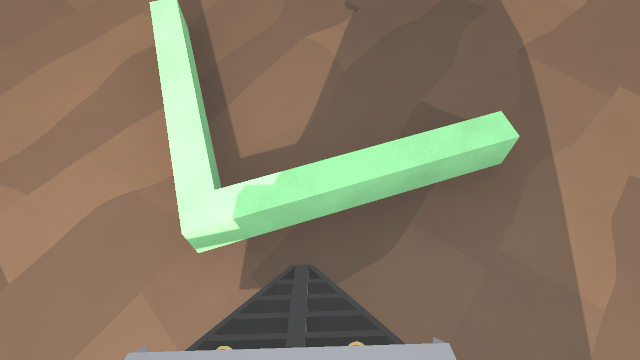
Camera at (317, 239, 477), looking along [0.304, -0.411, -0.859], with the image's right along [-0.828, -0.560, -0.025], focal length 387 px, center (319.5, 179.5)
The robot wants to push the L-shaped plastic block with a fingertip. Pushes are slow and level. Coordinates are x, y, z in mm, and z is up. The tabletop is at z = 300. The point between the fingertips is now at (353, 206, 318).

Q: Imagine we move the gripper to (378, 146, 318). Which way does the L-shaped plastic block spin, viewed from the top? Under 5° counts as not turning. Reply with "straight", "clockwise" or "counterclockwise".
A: counterclockwise
